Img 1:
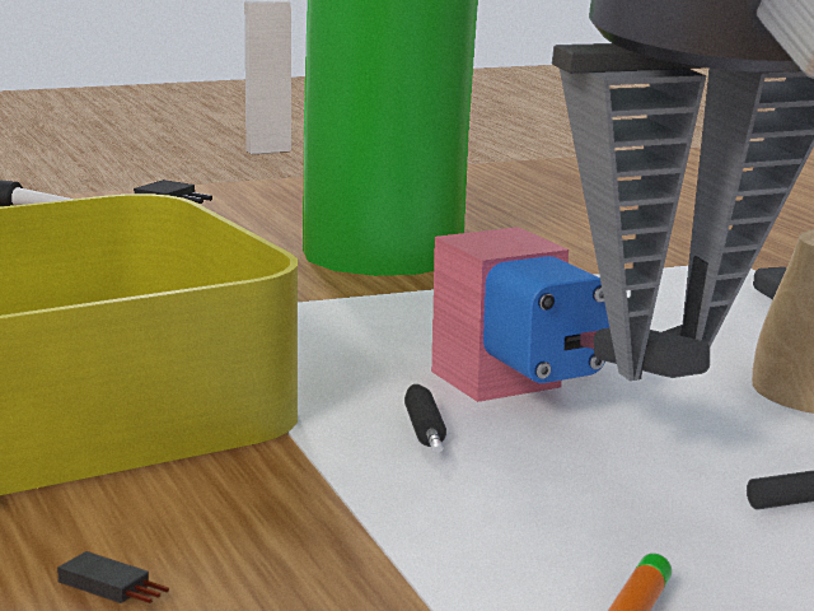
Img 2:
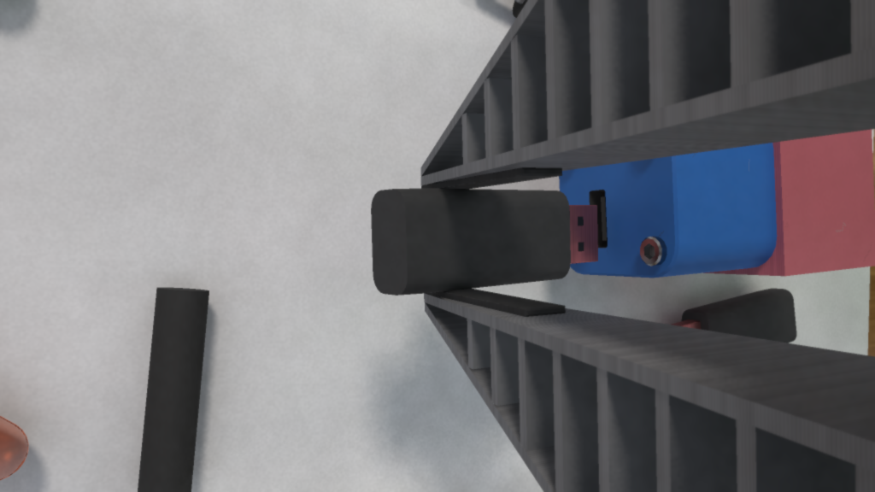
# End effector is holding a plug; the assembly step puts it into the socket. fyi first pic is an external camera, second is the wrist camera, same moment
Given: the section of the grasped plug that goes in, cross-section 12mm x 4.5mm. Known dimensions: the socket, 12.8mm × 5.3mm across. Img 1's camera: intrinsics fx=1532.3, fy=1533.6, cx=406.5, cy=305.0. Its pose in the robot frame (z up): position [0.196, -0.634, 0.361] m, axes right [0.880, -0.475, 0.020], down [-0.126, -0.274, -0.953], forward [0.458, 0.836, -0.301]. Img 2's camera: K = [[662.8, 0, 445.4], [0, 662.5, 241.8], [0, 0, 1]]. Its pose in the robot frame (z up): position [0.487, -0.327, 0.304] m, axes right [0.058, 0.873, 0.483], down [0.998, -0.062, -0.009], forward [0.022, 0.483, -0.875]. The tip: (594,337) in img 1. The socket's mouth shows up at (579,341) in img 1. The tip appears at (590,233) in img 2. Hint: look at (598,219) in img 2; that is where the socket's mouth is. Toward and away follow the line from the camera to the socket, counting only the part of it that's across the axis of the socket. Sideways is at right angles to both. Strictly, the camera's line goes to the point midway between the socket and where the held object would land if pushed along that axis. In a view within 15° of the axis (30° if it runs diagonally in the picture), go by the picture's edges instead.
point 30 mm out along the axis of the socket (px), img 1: (630,368)
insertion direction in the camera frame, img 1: [-0.46, -0.28, 0.84]
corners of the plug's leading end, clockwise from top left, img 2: (581,205), (597,204), (599,261), (582,260)
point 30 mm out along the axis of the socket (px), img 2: (482,223)
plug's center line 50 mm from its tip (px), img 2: (396,241)
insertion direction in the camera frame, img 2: [0.87, -0.05, 0.48]
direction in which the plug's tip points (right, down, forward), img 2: [0.78, -0.04, 0.62]
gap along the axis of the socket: 4.5 mm
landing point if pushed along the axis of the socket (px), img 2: (606,232)
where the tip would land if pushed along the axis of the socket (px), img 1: (587,333)

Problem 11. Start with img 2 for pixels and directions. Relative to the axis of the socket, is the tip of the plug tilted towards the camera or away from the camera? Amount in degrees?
away, 10 deg

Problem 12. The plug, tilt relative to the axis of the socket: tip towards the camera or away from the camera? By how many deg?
away, 10 deg

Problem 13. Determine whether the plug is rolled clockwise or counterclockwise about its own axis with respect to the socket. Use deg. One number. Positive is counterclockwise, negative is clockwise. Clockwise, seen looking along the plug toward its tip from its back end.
-1

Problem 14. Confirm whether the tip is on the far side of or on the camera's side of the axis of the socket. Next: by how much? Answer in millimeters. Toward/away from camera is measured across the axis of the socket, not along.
camera's side, 2.3 mm

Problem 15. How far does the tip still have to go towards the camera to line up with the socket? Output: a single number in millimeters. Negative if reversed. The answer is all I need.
-2.3

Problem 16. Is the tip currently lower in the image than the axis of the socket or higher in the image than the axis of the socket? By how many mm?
lower, 3.0 mm
